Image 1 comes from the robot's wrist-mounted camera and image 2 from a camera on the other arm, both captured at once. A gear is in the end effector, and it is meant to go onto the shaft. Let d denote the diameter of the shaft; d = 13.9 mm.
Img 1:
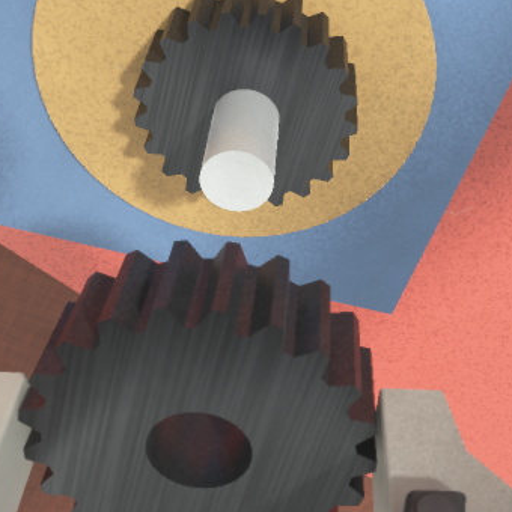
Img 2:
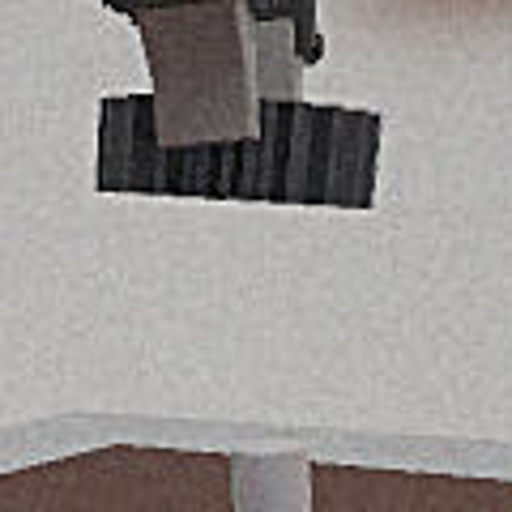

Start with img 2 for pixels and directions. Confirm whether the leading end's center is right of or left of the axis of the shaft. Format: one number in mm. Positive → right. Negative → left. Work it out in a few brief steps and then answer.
Leading end at [232, 200], shaft at [269, 446]
Gap along the axis ≈ 43.1 mm
Pushed straight on, it lands at [243, 447]
Its miss has a component of 25.9 px left
Scale that way ≈ 5.61 px/mm
Offset = 25.9 / 5.61 = 4.6 mm
=> -4.6
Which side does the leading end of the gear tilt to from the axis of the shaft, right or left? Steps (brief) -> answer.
Leading end at [232, 200]
10 mm back along its center line: [237, 139]
If it were straight, that would be at [230, 139]
The difference has a component of 7.7 px right
At about 5.92 px/mm, that's 7.7 / 5.92 = 1.3 mm
Its rear end leans asin(1.3 / 10) = 7° that way, so its leading end points left
=> left
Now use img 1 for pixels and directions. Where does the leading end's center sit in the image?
[214, 374]
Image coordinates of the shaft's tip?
[236, 181]
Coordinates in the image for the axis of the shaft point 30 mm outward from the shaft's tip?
[219, 291]
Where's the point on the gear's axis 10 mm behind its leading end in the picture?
[204, 423]
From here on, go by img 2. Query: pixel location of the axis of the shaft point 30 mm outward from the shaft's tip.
[263, 276]
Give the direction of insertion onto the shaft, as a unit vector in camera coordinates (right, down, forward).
[0.07, 0.97, 0.23]
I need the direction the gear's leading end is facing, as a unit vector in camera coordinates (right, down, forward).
[-0.06, 0.97, 0.24]
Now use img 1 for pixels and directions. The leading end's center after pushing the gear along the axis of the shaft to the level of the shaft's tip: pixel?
[238, 201]
